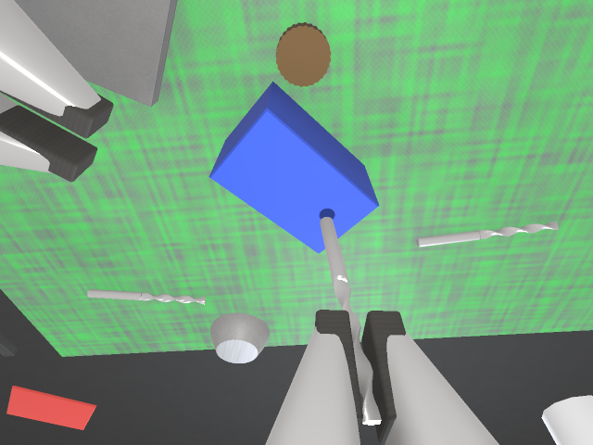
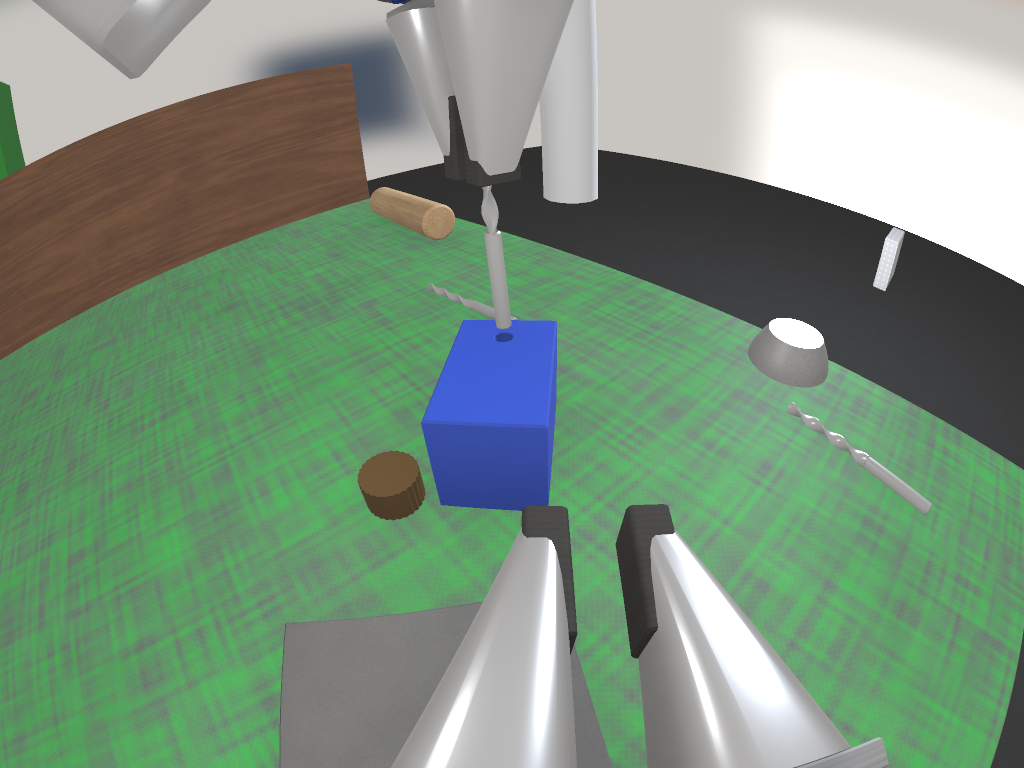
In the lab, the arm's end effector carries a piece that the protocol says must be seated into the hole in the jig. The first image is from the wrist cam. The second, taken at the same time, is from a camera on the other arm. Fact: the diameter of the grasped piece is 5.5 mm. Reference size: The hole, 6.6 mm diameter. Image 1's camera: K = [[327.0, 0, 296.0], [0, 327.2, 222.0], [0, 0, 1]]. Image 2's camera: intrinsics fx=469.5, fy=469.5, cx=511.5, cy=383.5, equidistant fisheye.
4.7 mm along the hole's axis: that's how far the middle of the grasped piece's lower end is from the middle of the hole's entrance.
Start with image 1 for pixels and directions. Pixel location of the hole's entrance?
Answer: (327, 215)
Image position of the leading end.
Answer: (326, 221)
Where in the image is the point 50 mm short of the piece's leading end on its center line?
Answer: (349, 317)
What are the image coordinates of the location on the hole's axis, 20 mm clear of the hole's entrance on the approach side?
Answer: (330, 244)
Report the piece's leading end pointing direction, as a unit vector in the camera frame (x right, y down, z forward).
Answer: [-0.06, -0.58, 0.81]
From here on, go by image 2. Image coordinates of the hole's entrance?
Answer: (503, 336)
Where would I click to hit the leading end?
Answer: (504, 326)
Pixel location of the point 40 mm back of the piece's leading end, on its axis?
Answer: (490, 219)
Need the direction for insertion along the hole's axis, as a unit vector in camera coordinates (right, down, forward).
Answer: [0.05, 0.80, 0.59]
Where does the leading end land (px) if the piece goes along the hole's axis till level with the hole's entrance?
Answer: (504, 337)
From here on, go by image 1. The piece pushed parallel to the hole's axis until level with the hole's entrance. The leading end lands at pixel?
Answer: (325, 215)
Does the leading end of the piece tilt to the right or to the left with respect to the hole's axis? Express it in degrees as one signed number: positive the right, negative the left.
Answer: -3.8
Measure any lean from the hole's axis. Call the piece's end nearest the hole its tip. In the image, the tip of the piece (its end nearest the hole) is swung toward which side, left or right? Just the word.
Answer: left
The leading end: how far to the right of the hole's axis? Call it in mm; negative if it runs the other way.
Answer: -0.7
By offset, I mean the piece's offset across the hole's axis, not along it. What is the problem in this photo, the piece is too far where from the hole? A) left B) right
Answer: A
